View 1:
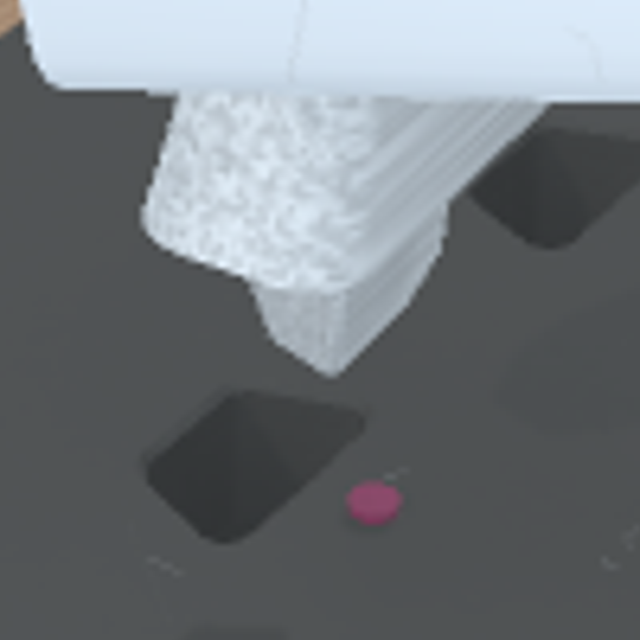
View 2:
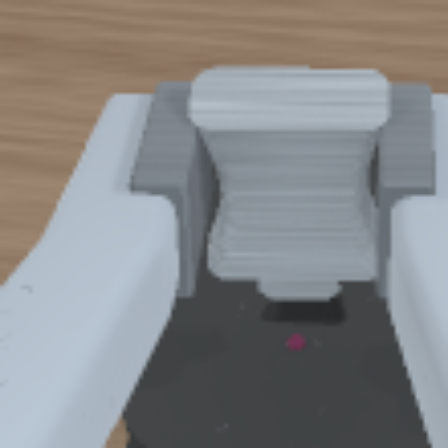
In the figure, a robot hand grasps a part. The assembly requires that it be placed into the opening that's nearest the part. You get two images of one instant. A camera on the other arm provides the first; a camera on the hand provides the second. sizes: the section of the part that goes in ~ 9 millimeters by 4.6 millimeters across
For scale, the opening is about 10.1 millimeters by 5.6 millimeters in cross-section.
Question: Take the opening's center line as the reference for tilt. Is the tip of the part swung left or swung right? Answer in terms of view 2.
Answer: It's swung left.

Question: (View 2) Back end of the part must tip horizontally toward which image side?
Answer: Left

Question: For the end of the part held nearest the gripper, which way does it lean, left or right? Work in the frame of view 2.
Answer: right

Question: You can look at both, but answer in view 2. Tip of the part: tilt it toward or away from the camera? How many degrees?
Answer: Toward, 3°

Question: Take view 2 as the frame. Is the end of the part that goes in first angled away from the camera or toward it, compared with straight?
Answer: away

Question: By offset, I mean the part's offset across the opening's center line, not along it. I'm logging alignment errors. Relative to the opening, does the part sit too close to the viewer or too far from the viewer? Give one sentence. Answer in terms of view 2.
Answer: It sits too close to the viewer.

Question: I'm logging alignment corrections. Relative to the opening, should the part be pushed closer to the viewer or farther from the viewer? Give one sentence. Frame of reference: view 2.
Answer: It should be pushed farther from the viewer.

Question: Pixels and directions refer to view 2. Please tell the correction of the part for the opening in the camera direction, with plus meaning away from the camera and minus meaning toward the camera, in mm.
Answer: +3.3 mm

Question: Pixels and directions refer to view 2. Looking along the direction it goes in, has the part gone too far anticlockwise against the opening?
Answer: Yes
